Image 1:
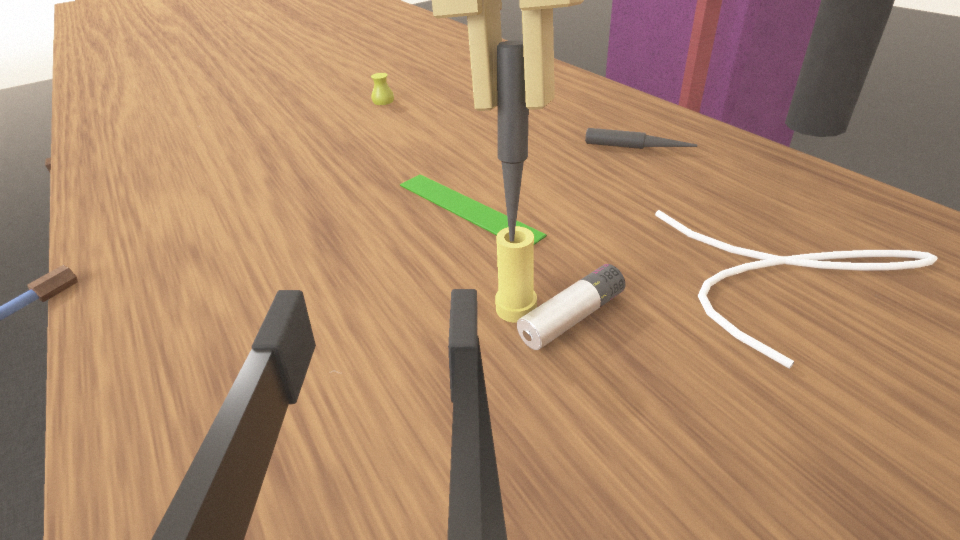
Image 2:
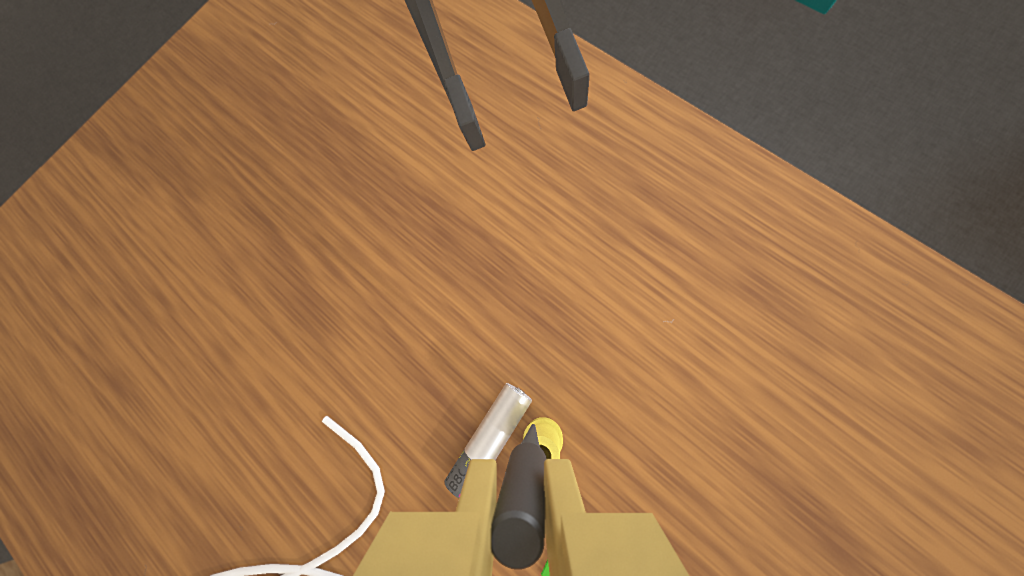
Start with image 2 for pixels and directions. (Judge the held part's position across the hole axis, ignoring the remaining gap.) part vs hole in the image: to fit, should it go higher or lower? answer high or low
low

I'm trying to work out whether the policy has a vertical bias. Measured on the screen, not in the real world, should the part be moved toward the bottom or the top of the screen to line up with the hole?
Bottom

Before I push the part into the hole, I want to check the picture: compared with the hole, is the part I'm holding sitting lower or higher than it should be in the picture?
higher

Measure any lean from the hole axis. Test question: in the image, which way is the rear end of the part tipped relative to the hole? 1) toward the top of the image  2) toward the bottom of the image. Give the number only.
2

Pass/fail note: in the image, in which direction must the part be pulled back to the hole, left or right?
Right

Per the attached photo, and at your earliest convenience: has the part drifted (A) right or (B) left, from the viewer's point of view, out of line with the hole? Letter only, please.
B

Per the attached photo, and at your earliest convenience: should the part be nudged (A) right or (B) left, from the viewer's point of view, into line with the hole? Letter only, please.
A
